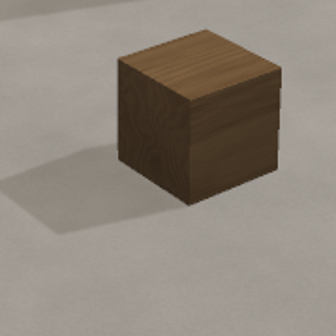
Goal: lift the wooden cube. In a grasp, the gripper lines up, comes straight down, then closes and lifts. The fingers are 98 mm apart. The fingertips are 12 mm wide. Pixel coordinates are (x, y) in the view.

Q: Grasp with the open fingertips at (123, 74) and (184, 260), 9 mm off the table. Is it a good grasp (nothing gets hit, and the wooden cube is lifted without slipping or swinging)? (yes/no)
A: no
